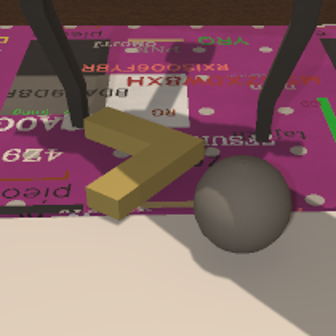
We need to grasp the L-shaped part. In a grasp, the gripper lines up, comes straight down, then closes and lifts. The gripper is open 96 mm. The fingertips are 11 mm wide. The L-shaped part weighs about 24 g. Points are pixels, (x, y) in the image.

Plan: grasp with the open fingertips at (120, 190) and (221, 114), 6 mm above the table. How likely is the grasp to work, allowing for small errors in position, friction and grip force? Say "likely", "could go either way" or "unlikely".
unlikely
